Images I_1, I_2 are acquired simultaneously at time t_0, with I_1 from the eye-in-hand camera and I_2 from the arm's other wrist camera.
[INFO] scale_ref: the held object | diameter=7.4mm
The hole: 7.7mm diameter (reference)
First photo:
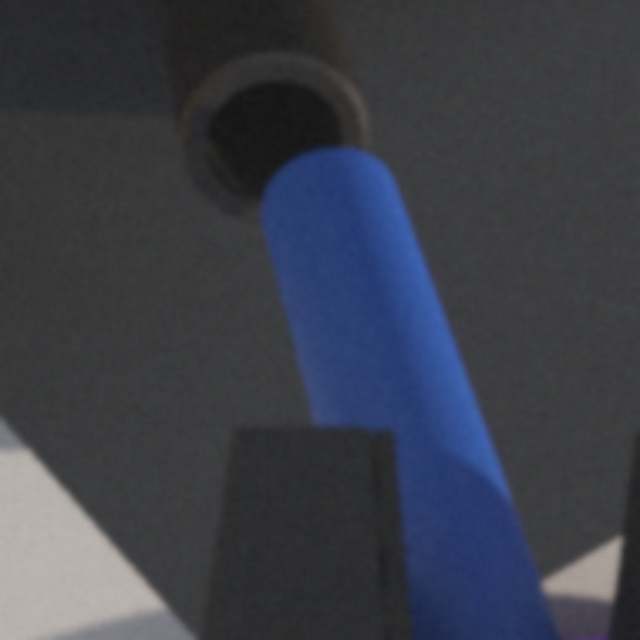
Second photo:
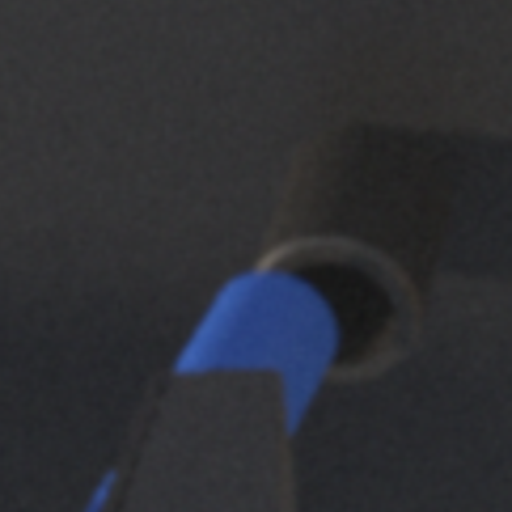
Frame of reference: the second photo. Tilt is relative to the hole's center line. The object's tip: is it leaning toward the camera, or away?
away
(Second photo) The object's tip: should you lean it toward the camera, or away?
toward
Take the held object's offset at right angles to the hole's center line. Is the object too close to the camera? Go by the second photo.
Yes.
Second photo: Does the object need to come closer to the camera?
No.
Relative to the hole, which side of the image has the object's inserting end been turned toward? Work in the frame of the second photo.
Right
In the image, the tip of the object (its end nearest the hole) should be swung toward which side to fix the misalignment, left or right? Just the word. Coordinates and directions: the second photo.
left
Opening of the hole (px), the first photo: (274, 142)
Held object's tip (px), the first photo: (329, 205)
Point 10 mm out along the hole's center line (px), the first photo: (291, 236)
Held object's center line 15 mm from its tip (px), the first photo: (389, 395)
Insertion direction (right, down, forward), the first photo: [-0.07, -0.35, 0.93]
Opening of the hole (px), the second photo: (333, 315)
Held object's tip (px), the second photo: (275, 328)
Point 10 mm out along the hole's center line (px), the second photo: (303, 415)
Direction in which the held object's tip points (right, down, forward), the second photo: [0.22, -0.60, 0.77]
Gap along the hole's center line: 4.0 mm
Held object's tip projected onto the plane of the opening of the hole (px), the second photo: (288, 289)
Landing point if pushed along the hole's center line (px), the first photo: (320, 168)
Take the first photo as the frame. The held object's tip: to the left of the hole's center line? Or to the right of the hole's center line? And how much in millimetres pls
Right, 2.2 mm
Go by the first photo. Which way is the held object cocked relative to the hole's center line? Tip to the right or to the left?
Left
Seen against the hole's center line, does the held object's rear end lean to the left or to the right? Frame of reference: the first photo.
Right
